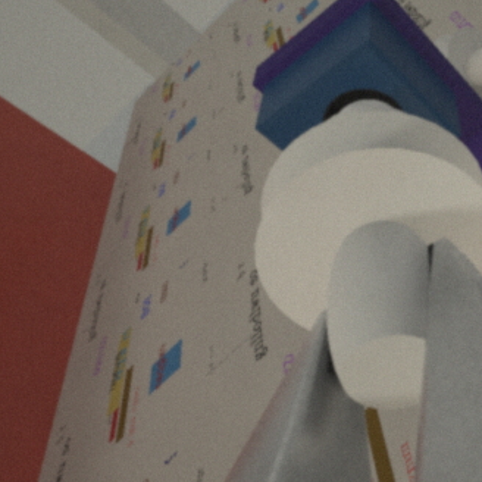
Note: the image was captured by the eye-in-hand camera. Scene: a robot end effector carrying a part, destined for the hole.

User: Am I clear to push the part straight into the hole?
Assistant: No. Tilt the part's back end 3 degrees left and 7 degrees to the far side, pivoting on its tip. Shift the part 1.0 mm left and 5.8 mm to the far side. Then slide it straight in.
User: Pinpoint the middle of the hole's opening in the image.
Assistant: (365, 125)
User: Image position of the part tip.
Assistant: (368, 131)
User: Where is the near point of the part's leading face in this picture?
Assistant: (369, 99)
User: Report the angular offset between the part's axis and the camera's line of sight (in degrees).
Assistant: 27 degrees
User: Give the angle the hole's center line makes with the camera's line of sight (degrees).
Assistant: 34 degrees
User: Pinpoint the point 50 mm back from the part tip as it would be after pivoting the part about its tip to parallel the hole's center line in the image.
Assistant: (366, 273)
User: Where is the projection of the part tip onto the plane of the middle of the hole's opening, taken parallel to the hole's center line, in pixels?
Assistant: (369, 107)
